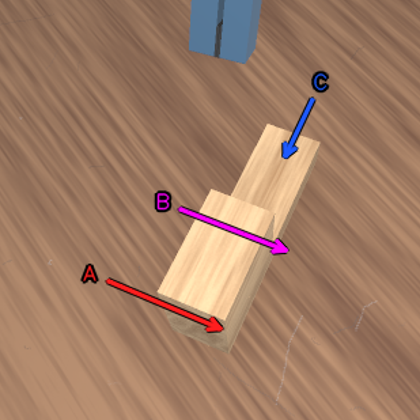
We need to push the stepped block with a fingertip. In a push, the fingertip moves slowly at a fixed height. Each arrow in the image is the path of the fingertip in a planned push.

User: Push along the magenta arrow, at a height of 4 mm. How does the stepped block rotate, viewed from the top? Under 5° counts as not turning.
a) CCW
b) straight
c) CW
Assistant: c
